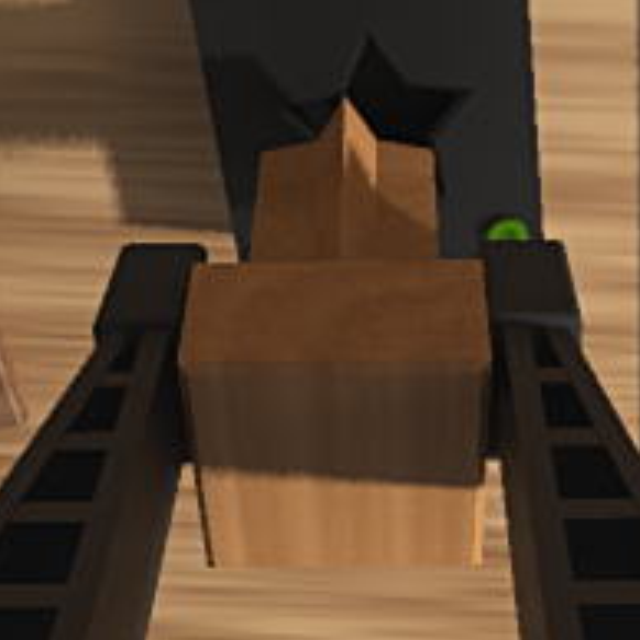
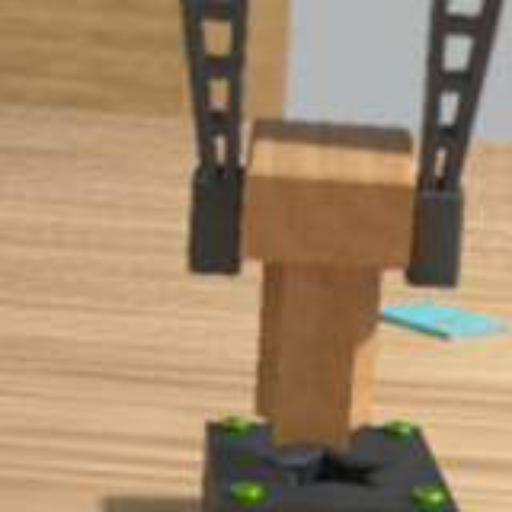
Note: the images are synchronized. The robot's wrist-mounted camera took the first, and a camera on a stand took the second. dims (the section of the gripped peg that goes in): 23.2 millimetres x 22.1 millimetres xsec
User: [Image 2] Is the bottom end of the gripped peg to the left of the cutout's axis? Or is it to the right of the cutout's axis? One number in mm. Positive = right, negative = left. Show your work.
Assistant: Tip at (311, 428), cutout at (329, 468)
Gap along the axis ≈ 8.8 mm
Pushed straight in, it lands at (308, 471)
Its miss has a component of 20.4 px left
Scale that way ≈ 5.06 px/mm
Offset = 20.4 / 5.06 = 4.0 mm
So: -4.0

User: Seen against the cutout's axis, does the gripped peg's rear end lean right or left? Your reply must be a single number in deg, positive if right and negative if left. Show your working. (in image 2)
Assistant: Tip at (311, 428)
50 mm back along its center line: (328, 189)
If it were straight, that would be at (327, 178)
The difference has a component of 2.3 px right
At about 5.23 px/mm, that's 2.3 / 5.23 = 0.4 mm
Its rear end leans asin(0.4 / 50) = 0° that way
So: 0

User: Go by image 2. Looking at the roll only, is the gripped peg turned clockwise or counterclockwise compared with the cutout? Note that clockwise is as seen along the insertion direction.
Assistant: clockwise

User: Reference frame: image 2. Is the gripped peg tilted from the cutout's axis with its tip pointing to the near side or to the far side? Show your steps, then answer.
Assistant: If it were straight, the gripped peg would be seen about 73° from end-on
It's seen about 64° from end-on
Its rear end leans 73 - 64 = 9° to the near side, so its tip points to the far side
So: far side

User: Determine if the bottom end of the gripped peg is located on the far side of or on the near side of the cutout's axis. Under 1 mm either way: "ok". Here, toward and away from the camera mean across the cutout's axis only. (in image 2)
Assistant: near side

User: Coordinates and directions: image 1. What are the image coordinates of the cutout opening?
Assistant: (377, 130)

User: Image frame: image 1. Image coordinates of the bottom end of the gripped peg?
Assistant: (348, 172)

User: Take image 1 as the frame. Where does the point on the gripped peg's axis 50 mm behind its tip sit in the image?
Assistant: (340, 420)

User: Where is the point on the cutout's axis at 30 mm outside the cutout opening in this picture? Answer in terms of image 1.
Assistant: (375, 221)

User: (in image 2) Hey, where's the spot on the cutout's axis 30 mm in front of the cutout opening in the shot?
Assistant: (338, 321)

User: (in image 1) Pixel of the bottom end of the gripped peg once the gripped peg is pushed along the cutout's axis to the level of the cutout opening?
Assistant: (349, 147)
